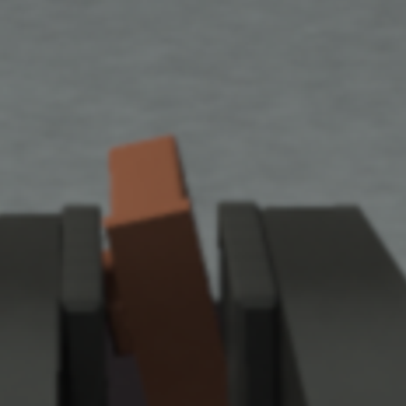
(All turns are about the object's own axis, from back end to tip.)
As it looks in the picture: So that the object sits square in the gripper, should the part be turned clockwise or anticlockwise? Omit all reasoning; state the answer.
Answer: Clockwise

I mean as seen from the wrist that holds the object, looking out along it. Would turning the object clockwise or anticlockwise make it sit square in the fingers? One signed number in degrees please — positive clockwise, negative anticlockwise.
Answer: +11

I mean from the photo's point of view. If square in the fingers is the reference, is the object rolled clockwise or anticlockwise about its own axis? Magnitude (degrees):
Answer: 11° anticlockwise

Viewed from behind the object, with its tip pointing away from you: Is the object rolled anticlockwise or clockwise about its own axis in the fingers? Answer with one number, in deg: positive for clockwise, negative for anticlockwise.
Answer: -11
